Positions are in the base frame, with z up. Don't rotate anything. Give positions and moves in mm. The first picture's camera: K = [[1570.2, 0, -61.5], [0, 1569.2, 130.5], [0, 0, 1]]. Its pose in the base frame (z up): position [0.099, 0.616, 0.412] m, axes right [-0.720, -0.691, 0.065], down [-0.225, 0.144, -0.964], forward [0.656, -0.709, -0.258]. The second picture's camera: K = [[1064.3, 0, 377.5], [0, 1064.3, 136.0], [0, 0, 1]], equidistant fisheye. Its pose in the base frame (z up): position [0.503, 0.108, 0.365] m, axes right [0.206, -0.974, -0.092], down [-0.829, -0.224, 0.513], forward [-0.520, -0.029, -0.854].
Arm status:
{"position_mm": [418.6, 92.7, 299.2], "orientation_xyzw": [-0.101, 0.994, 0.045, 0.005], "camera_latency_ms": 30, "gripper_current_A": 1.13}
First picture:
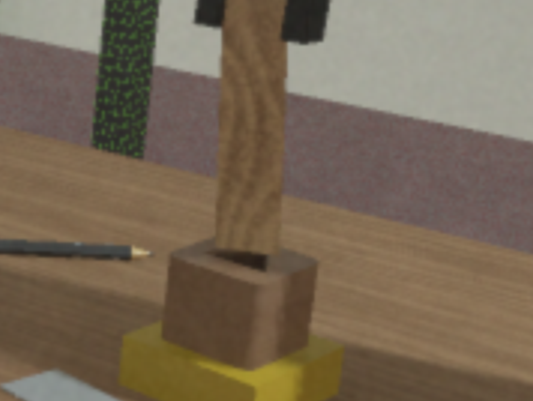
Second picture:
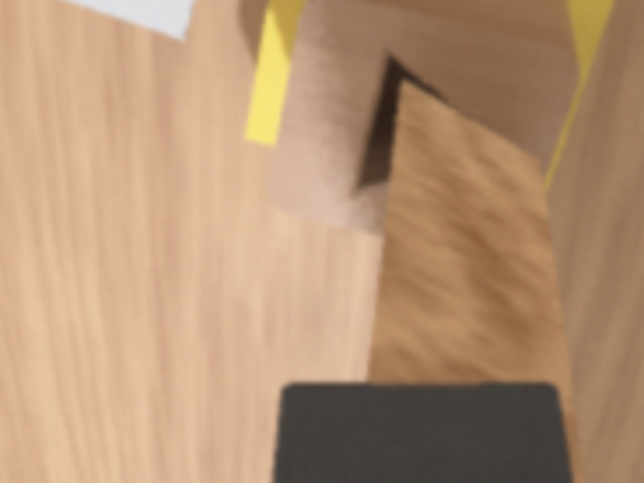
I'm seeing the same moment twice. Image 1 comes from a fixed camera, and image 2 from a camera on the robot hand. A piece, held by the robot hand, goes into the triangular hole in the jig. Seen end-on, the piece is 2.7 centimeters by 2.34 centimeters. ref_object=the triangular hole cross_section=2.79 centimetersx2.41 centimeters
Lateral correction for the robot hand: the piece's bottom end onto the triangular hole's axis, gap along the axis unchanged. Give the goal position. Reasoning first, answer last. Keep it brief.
Now at [418.6, 92.7, 299.2]
Move by [0.3, 5.4, 0.0]
x: 418.6 + 0.3 = 418.9
y: 92.7 + 5.4 = 98.1
z: 299.2 + 0.0 = 299.2
Answer: [418.9, 98.1, 299.2]
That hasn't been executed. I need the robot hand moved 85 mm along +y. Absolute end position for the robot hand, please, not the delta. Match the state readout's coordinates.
[418.6, 177.7, 299.2]
